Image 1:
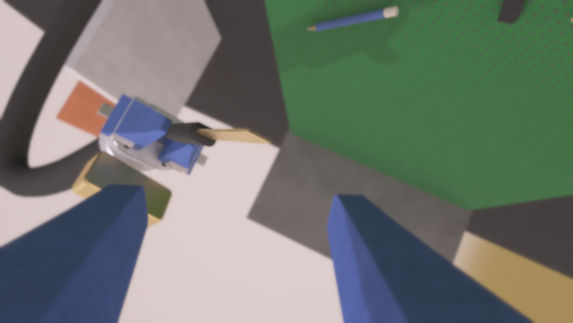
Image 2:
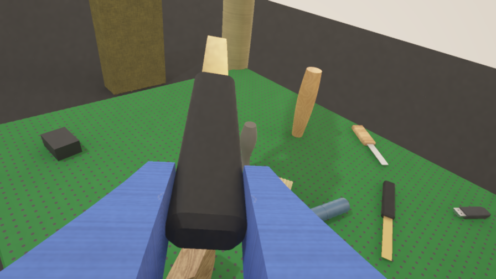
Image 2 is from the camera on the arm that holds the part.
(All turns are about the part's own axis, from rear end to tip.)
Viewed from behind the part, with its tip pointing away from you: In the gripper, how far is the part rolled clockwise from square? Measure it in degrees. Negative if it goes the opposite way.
4
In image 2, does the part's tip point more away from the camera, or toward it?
away
